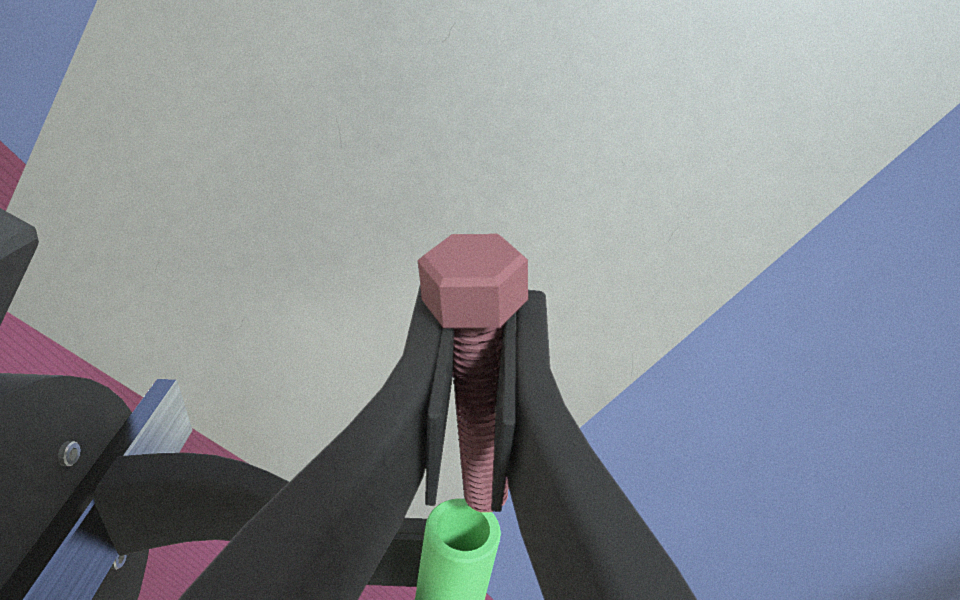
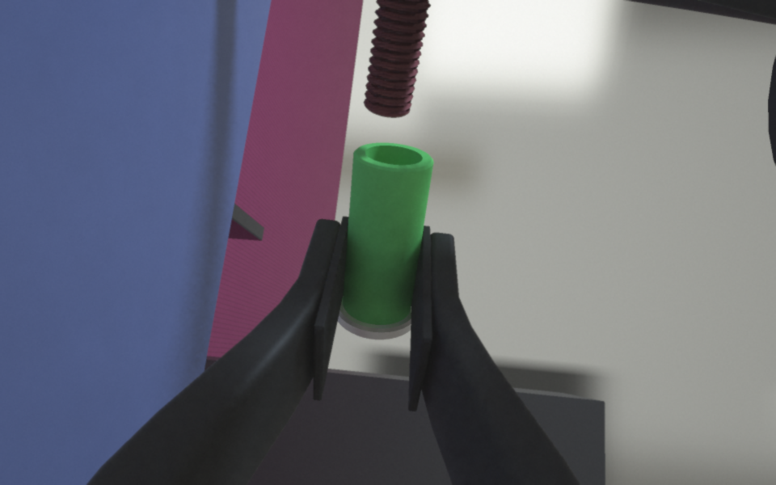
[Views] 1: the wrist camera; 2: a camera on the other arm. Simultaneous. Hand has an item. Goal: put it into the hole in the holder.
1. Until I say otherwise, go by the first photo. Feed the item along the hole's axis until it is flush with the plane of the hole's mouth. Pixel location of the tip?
[480, 519]
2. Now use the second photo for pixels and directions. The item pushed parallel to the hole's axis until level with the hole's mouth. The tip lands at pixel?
[382, 147]
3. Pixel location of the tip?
[386, 107]
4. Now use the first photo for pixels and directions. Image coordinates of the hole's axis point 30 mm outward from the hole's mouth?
[488, 401]
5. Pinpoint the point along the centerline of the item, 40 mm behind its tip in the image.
[475, 310]
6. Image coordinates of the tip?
[486, 494]
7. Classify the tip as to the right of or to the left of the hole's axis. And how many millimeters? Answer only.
right, 2.7 mm
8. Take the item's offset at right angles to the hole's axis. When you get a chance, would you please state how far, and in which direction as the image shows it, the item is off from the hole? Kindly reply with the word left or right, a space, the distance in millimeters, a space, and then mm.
right 2.7 mm
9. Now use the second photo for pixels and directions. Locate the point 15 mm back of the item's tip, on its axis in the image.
[402, 11]
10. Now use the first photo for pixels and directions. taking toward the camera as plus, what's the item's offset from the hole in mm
-2.4 mm
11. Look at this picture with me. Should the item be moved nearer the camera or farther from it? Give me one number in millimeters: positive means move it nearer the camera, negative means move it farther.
+2.4 mm
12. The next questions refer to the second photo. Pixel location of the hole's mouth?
[393, 154]
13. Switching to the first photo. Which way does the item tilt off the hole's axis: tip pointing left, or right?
right
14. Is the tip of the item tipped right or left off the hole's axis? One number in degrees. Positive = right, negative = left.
10
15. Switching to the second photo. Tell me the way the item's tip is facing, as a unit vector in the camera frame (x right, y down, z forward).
[-0.15, 0.76, 0.63]
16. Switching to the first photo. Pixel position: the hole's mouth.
[463, 527]
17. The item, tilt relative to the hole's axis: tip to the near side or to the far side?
far side
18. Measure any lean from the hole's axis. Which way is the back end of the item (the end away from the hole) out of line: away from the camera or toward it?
Toward it
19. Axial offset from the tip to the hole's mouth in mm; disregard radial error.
6.8 mm
